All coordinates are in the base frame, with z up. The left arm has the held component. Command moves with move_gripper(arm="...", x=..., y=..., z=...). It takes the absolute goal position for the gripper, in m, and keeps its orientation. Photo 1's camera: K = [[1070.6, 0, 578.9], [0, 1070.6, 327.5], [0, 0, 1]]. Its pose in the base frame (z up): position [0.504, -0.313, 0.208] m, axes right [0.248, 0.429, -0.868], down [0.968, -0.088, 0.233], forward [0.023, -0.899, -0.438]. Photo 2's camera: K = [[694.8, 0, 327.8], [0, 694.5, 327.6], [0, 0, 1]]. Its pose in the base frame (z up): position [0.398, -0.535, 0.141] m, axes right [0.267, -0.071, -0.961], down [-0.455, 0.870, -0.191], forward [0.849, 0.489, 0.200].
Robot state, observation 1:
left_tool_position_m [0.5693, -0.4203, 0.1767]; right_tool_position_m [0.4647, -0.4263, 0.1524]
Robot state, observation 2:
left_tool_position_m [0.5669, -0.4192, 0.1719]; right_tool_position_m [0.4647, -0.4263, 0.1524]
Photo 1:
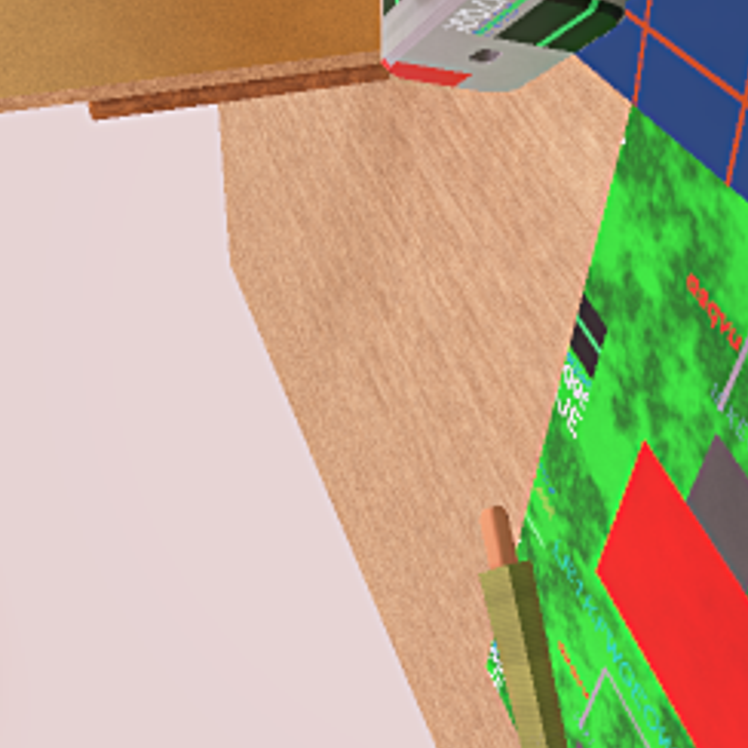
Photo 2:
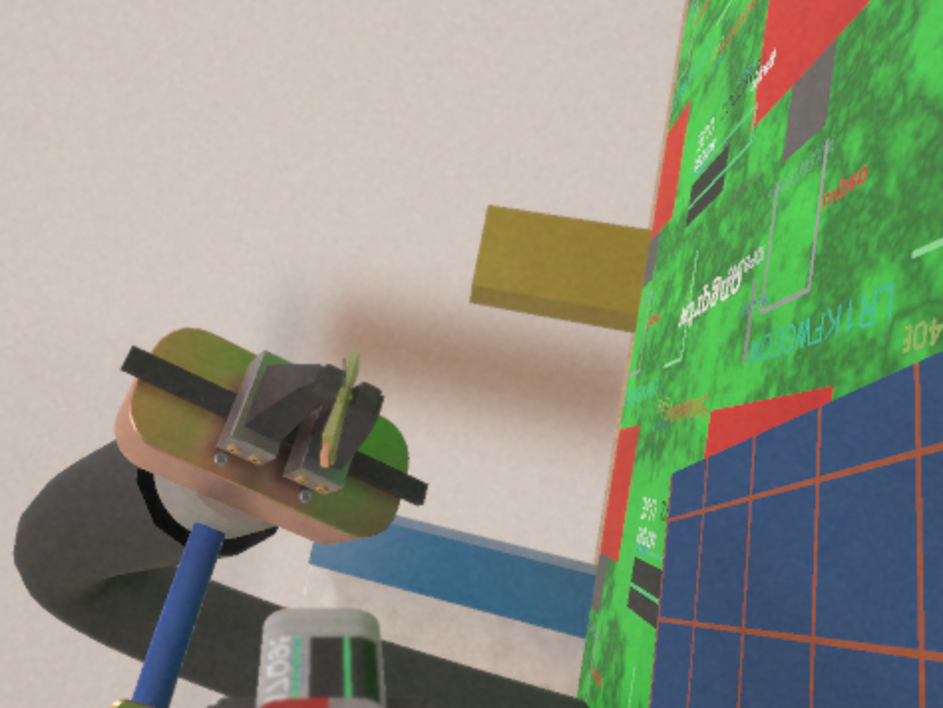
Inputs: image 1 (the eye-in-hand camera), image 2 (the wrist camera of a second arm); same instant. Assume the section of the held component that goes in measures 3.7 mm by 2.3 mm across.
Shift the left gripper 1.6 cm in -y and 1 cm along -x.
move_gripper(arm="left", x=0.5569, y=-0.4352, z=0.1719)

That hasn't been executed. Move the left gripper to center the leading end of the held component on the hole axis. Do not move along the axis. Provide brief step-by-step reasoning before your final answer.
Now at [0.5669, -0.4192, 0.1719]
Move by [-0.0001, -0.0014, 0.0003]
x: 0.5669 - 0.0001 = 0.5668
y: -0.4192 - 0.0014 = -0.4206
z: 0.1719 + 0.0003 = 0.1722
Final answer: move_gripper(arm="left", x=0.5668, y=-0.4206, z=0.1722)
